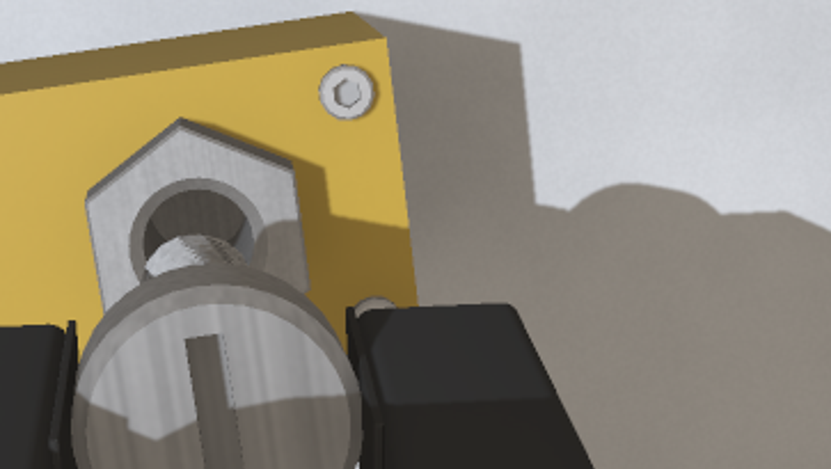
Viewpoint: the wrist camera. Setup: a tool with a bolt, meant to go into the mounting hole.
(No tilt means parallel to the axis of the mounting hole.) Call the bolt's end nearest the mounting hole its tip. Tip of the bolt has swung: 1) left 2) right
1
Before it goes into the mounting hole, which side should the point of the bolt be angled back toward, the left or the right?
It should be angled back toward the right.
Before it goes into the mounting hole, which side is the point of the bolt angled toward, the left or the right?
It's angled toward the left.
